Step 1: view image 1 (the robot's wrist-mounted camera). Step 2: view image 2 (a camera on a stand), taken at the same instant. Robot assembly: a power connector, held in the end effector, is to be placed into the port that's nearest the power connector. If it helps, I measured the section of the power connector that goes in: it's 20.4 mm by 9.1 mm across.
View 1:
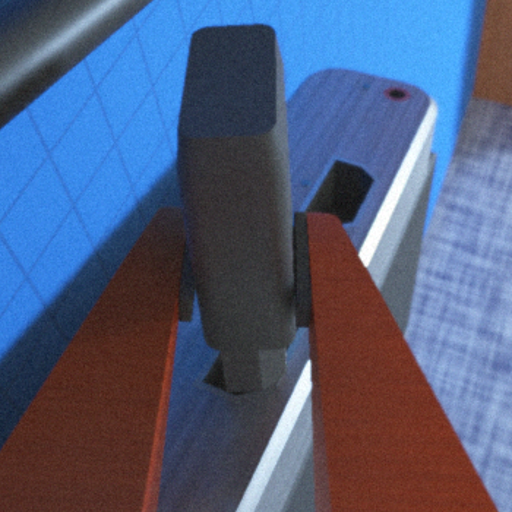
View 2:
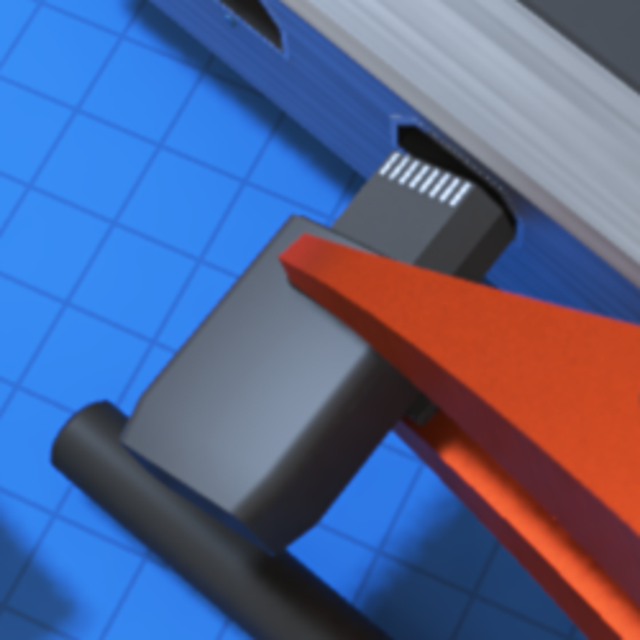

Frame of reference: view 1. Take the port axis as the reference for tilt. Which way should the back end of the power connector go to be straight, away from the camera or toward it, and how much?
Away from the camera, 4 degrees.
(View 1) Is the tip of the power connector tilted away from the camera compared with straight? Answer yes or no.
yes
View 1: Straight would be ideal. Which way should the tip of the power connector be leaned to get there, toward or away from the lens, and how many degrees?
Toward the lens, 4°
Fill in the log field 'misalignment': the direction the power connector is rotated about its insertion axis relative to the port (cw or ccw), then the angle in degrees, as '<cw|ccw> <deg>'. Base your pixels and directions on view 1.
ccw 23
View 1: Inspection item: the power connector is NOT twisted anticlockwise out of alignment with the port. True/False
False
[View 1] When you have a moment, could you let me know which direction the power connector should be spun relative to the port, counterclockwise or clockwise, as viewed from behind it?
Clockwise
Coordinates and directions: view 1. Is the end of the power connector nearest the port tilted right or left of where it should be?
right
